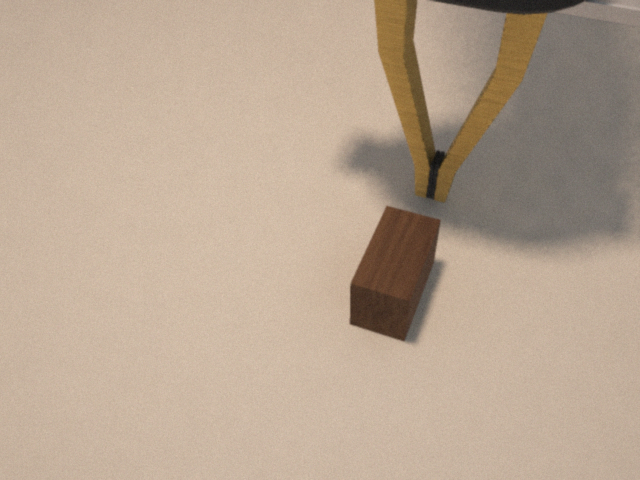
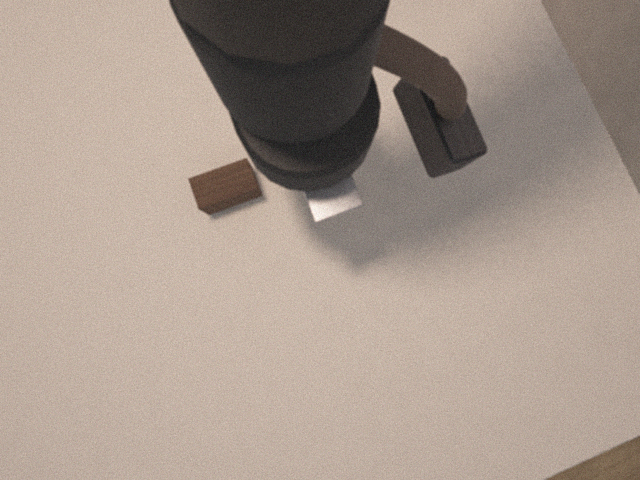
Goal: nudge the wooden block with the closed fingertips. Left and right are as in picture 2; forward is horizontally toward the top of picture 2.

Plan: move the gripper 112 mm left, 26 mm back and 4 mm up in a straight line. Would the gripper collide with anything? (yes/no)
yes
